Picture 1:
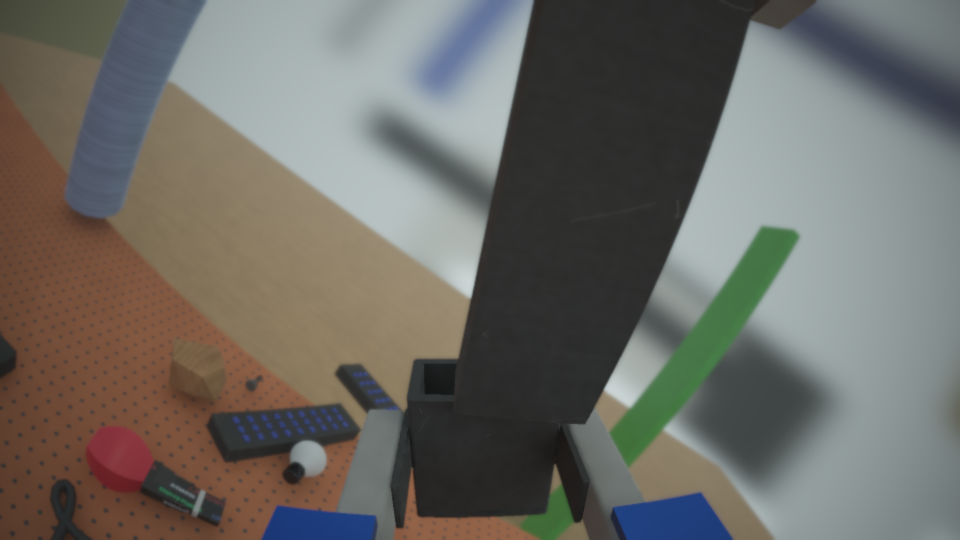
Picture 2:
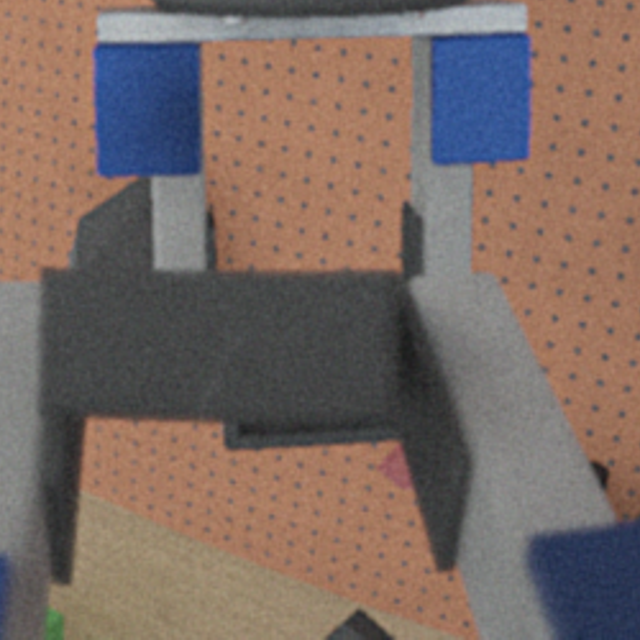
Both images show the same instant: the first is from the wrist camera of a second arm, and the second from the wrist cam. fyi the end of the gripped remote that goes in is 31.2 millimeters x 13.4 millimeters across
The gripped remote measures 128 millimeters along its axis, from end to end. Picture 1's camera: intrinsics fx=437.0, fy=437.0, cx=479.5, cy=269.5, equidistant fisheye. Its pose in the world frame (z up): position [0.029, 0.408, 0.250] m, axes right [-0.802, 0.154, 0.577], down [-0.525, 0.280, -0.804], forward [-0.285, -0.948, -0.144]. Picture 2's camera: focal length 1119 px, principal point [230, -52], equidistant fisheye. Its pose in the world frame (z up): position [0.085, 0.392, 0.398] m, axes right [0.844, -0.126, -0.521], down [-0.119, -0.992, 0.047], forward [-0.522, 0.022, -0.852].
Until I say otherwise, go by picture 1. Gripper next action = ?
Tilt the gripped remote's back end 10° to the left and 16° further from the camera, pivoting on its tip. Shift the gripped remote 9 mm to the left and 17 mm further from the camera. Then guide it straight in.

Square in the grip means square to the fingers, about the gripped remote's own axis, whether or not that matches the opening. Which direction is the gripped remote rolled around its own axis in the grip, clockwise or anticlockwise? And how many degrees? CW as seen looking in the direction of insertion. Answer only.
Clockwise, 1°
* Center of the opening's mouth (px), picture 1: [484, 378]
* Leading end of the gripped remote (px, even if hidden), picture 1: [518, 400]
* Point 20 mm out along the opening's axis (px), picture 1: [485, 311]
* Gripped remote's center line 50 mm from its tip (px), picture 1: [583, 212]
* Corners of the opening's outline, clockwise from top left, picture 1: [423, 363], [540, 362], [551, 392], [419, 394]
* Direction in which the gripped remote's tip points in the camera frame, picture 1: [-0.18, 0.83, 0.53]
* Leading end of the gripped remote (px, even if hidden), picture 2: [289, 321]
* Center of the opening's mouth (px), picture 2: [323, 395]
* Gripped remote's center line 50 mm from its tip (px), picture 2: [272, 326]
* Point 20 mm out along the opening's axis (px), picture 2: [337, 432]
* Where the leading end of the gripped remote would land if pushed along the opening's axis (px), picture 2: [287, 315]
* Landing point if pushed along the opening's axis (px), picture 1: [517, 414]

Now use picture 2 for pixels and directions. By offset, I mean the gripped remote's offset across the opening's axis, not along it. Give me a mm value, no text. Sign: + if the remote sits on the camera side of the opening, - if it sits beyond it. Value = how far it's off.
19

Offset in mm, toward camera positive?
19 mm

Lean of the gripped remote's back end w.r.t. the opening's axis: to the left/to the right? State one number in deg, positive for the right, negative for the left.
-3

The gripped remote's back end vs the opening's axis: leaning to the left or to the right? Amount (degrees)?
Left, 3°
